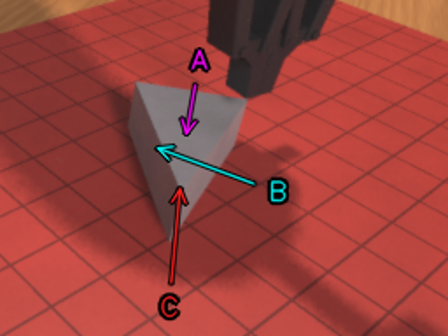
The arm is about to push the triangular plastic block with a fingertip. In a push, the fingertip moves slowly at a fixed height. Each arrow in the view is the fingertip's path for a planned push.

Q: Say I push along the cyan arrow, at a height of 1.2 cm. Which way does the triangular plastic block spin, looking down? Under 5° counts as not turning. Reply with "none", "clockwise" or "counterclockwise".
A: clockwise

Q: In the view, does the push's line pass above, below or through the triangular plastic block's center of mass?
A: Below it

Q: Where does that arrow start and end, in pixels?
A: From (253, 183) to (158, 148)
